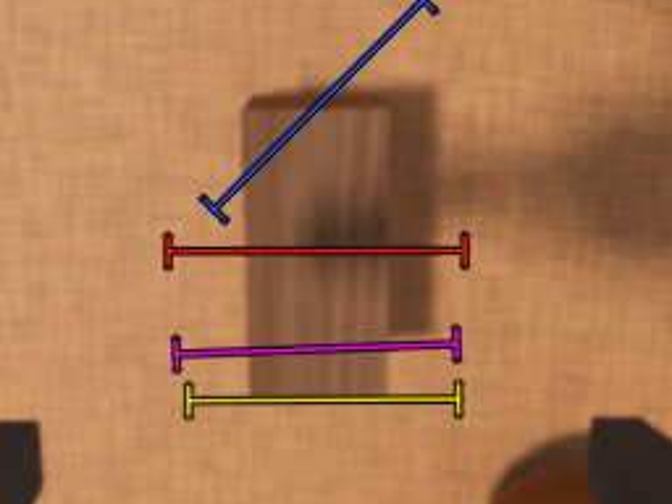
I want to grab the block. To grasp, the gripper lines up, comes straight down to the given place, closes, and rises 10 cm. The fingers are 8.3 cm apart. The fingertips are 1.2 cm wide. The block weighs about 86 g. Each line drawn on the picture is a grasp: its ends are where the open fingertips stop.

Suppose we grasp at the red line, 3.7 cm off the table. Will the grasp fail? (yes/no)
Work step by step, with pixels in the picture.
Open fingertips: [168, 251] and [464, 250]
Way in: clear.
The fingers overlap it by 0.9 cm from their tips.
Width at the pads: 3.8 cm
Once gripped, the pads press on it head-on.
Weight: about 86 g
Center of mass: [316, 238], 0.1 cm horizontally from the middle of where it's gripped
The pads can hold that.
Answer: no
